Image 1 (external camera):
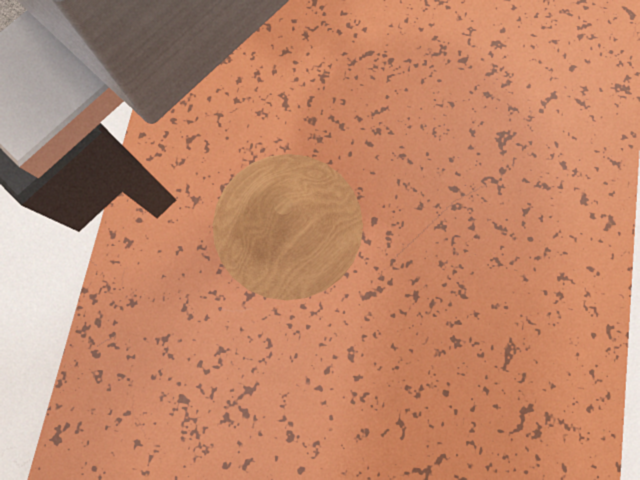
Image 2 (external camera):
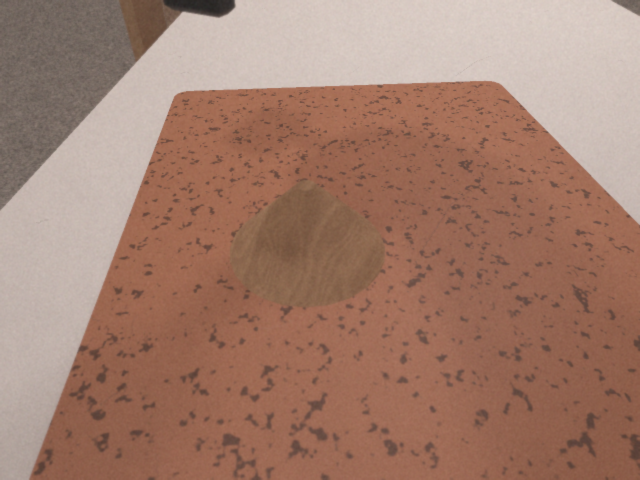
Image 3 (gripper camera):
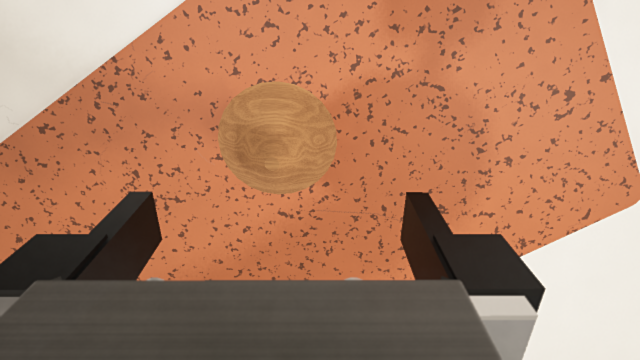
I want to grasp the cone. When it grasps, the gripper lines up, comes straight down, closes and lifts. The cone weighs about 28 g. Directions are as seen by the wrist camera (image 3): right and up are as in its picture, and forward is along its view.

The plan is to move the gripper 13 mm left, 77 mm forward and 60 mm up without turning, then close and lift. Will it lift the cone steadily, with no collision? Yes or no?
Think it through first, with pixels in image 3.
Open fingertips: (197, 85) and (344, 86)
Their height above the table: 6 mm
Way in: clear.
The fingers overlap it by 5 mm from their tips.
They meet a corner or a slope.
That's too steep for friction to hold.
Answer: No

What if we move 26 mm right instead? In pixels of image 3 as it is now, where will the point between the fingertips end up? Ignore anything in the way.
(363, 214)

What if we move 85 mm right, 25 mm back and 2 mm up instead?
(611, 216)

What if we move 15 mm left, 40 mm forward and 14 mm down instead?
(255, 238)

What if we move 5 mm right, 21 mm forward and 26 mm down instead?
(299, 279)
